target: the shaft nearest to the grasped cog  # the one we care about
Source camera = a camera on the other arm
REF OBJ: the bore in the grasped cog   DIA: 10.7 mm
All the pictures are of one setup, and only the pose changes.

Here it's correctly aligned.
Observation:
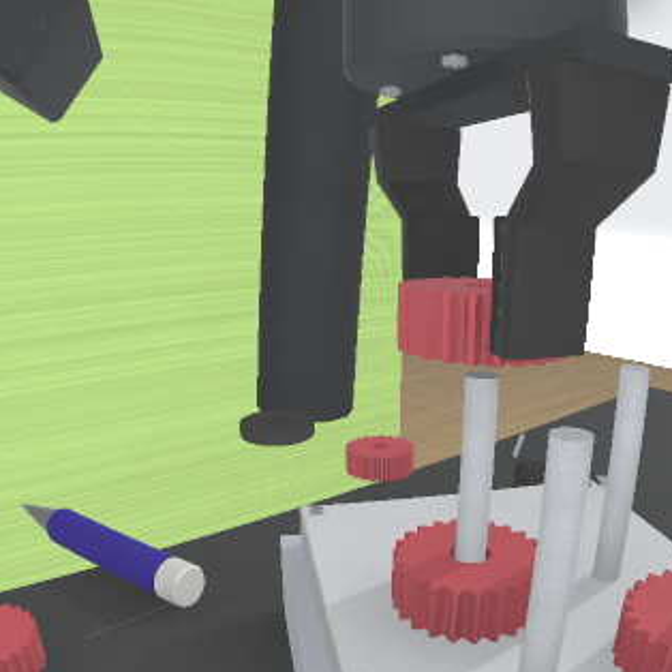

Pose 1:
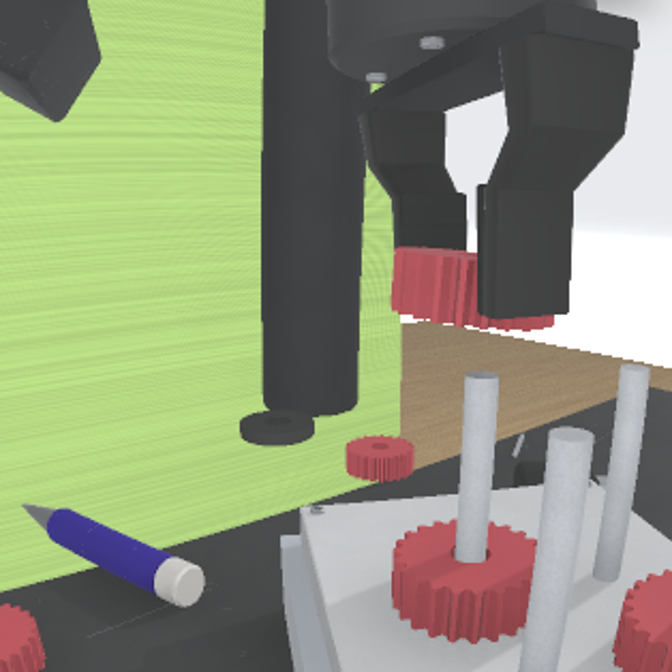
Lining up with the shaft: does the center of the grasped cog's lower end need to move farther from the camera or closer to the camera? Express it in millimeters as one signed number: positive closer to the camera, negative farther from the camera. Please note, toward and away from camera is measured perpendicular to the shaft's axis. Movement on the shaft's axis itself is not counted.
8
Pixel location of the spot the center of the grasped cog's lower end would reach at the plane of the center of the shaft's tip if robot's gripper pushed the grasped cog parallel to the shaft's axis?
(470, 366)
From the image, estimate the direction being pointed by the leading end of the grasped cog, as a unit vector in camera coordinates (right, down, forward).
[-0.07, 0.97, 0.25]
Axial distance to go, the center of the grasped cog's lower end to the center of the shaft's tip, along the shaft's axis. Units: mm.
13 mm

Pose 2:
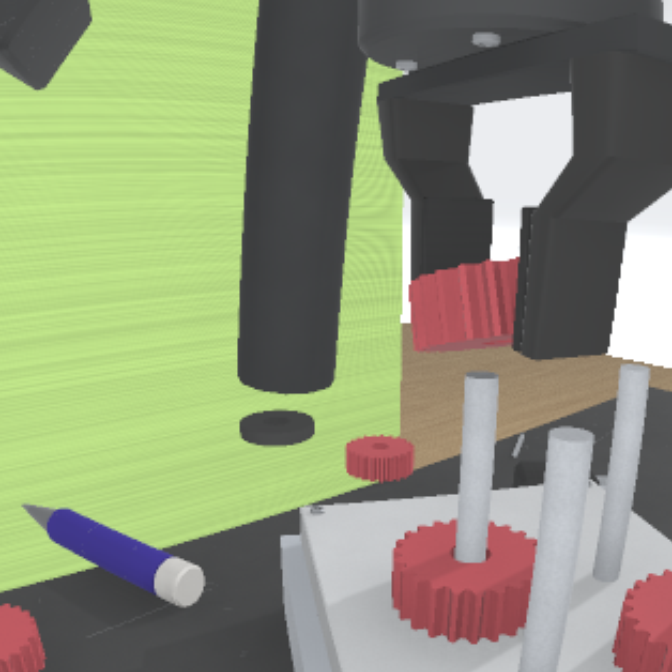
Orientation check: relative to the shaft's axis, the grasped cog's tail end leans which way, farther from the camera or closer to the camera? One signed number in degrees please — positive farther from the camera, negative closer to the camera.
14
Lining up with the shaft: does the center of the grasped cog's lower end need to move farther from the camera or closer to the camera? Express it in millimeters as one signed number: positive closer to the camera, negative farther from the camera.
-8
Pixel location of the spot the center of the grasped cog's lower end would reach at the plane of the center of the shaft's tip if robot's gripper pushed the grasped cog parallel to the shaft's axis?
(503, 384)
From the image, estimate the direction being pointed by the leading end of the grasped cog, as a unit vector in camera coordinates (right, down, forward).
[0.10, 0.99, -0.04]
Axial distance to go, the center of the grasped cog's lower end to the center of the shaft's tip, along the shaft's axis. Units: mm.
10 mm

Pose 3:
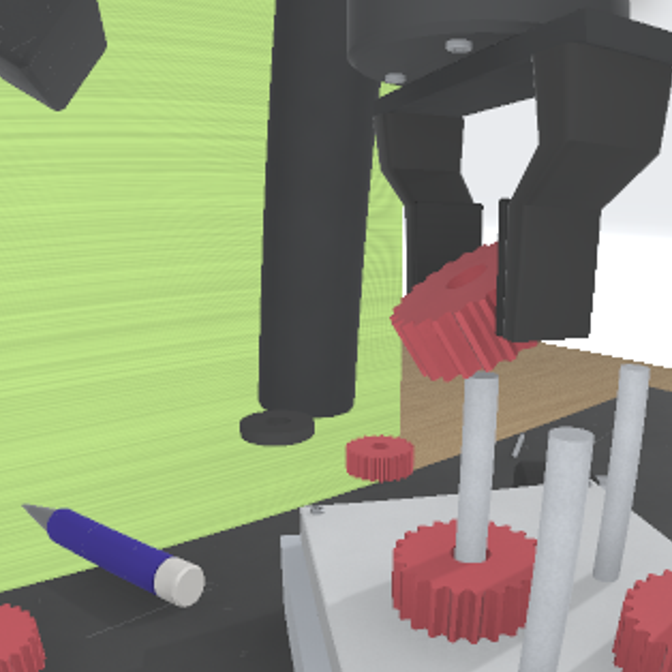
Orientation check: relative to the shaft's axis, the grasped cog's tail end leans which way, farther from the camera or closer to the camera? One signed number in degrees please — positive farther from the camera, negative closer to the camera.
-14
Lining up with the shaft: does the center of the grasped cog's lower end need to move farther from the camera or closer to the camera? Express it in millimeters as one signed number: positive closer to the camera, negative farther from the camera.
1
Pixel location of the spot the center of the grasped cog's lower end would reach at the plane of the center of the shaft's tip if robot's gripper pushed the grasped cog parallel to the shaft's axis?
(493, 374)
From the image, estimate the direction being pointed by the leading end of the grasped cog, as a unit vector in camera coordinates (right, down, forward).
[0.51, 0.80, 0.31]
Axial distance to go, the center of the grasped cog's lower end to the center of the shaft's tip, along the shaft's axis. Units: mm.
11 mm

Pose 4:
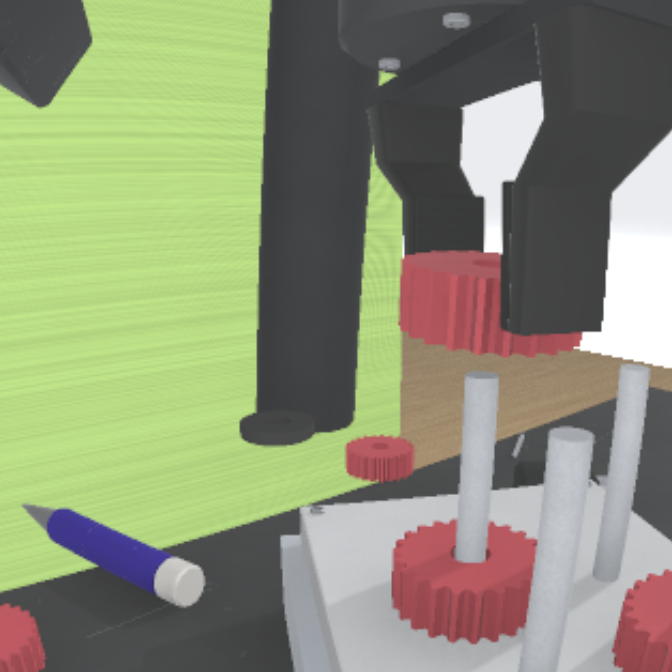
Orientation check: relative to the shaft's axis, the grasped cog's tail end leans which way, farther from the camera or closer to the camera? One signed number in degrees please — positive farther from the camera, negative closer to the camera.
-4
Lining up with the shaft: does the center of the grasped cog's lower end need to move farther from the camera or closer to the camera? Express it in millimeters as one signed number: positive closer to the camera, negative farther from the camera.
-8
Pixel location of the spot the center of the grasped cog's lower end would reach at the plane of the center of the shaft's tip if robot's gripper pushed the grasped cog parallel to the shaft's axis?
(487, 384)
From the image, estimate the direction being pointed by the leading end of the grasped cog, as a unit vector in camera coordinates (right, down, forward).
[-0.03, 0.95, 0.32]
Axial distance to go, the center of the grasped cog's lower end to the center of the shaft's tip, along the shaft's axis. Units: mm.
12 mm

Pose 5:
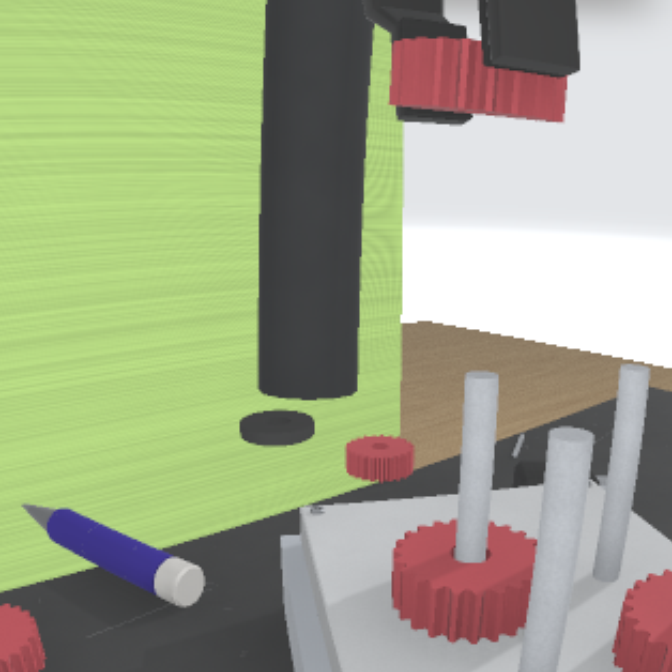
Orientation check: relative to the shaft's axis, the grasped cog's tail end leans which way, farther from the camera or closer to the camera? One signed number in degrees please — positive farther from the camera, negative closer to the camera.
-8
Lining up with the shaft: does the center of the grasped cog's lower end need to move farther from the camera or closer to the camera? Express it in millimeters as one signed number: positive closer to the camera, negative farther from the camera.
3
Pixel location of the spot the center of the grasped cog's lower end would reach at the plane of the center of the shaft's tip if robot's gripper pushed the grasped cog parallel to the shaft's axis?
(471, 371)
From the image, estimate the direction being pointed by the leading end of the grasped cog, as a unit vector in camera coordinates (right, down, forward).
[-0.06, 0.92, 0.38]
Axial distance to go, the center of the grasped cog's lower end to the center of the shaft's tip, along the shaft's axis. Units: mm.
61 mm

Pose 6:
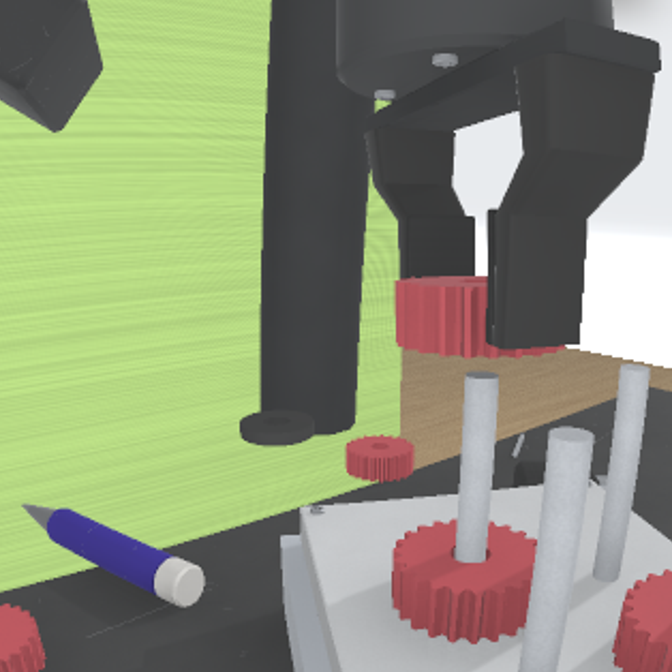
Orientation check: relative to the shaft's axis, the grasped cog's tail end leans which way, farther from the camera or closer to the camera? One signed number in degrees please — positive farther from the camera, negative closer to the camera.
1
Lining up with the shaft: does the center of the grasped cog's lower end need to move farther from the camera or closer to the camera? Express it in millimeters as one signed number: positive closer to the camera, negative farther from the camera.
2
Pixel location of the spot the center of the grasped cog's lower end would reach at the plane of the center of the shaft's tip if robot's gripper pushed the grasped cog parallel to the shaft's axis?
(479, 372)
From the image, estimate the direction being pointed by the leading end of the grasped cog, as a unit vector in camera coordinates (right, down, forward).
[0.02, 0.98, 0.21]
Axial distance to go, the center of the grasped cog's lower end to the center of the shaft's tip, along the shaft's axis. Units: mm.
7 mm

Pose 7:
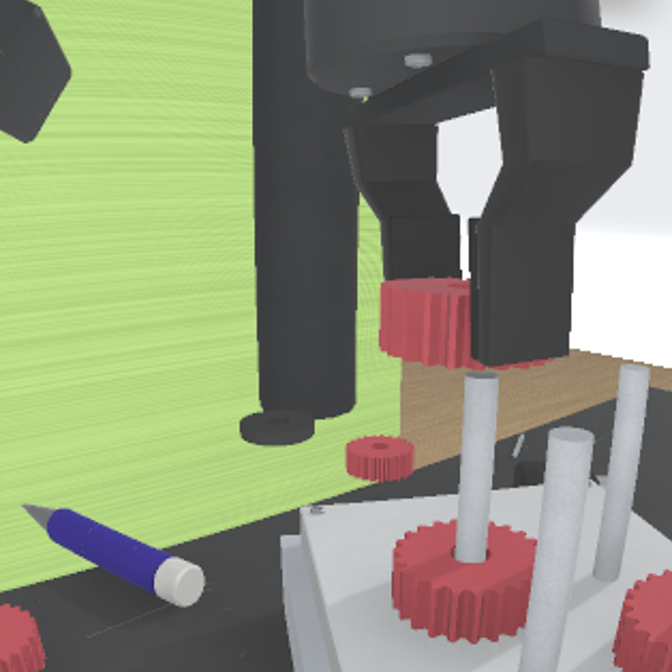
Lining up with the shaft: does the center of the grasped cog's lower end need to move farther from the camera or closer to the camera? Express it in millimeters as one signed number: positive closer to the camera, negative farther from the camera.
-3
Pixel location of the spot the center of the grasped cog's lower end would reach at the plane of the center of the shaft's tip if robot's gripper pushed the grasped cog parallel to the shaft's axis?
(466, 377)
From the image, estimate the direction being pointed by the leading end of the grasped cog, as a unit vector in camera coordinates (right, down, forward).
[-0.02, 0.97, 0.24]
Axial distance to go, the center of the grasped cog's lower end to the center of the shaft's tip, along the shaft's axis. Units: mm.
6 mm
